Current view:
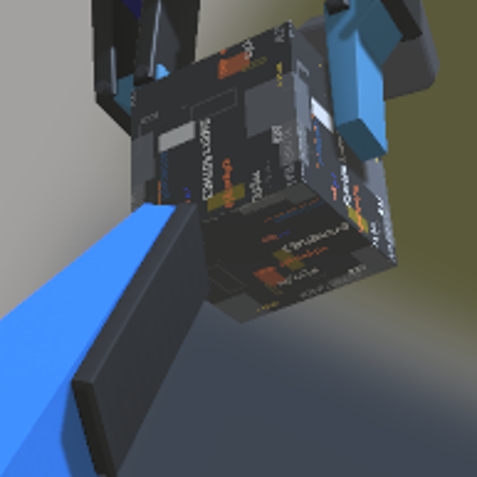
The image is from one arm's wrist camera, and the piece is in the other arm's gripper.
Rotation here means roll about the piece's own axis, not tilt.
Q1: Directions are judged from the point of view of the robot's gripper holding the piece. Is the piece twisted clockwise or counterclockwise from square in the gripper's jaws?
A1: Clockwise
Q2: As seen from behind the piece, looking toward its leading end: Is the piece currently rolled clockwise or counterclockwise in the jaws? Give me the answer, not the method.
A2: Clockwise
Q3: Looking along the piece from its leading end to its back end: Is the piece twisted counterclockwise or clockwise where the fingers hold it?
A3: Counterclockwise
